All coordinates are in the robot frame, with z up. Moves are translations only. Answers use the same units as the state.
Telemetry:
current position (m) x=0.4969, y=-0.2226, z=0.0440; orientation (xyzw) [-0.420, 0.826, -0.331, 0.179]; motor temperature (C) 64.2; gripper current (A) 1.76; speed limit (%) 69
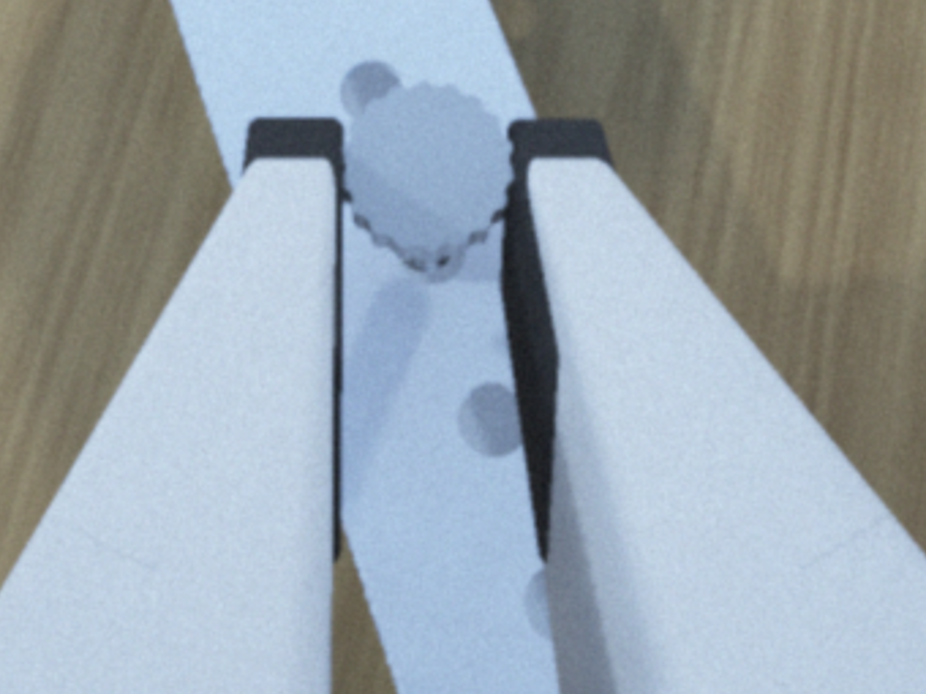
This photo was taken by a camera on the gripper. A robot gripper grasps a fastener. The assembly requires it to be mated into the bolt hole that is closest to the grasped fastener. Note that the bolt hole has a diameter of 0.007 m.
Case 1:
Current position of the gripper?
x=0.4969, y=-0.2226, z=0.0440

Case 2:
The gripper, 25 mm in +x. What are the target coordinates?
x=0.5219, y=-0.2226, z=0.0440
